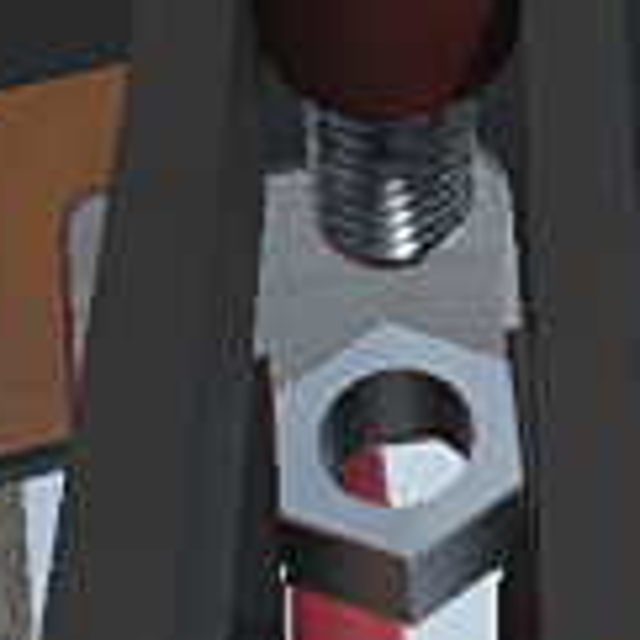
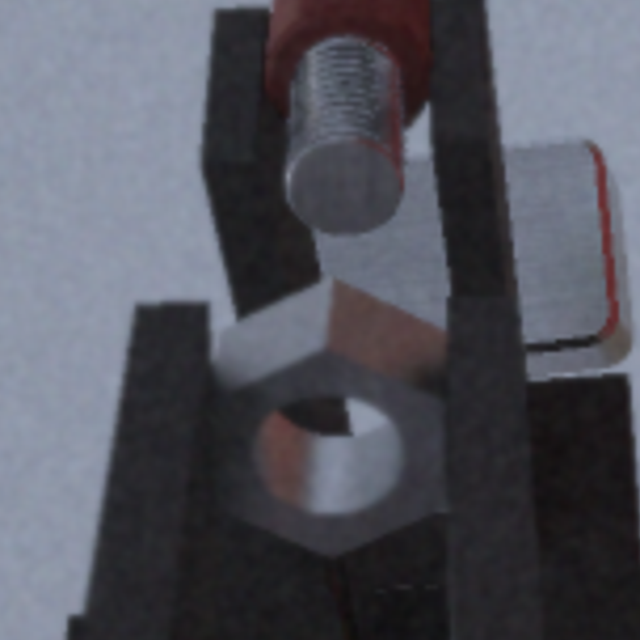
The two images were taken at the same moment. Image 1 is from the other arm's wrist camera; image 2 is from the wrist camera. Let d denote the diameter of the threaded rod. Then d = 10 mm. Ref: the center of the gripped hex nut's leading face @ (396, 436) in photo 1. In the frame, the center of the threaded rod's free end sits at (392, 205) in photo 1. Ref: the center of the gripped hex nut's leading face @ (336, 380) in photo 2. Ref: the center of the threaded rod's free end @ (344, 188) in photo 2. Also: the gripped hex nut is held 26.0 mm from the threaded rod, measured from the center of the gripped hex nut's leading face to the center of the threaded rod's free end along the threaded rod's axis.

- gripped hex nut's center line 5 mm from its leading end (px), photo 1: (399, 476)
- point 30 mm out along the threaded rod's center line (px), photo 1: (396, 470)
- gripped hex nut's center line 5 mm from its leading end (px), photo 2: (332, 423)
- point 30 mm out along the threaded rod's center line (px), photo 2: (335, 416)
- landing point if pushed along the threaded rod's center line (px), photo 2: (344, 186)
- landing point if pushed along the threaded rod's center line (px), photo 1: (392, 202)
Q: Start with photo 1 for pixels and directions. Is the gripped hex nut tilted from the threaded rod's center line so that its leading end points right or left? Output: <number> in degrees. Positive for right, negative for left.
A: -2
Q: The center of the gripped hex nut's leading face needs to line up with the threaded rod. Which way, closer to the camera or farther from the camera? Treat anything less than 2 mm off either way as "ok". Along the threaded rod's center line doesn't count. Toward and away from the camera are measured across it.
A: ok
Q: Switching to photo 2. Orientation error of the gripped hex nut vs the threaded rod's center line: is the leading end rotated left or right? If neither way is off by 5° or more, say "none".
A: none
